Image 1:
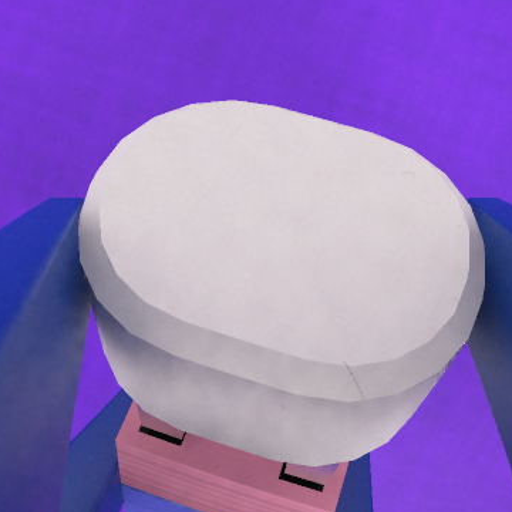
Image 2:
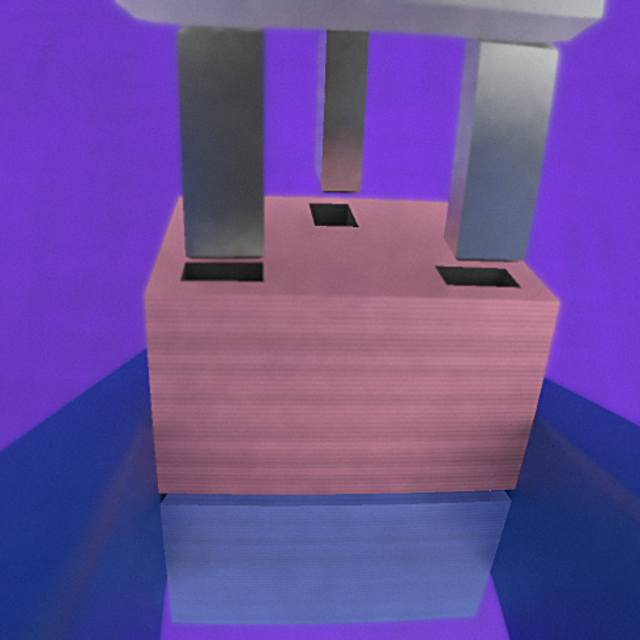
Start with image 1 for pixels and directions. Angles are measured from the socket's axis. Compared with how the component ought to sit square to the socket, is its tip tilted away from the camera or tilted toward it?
Away from the camera

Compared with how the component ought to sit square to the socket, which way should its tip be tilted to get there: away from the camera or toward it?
Toward it

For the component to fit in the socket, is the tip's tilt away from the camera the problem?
Yes
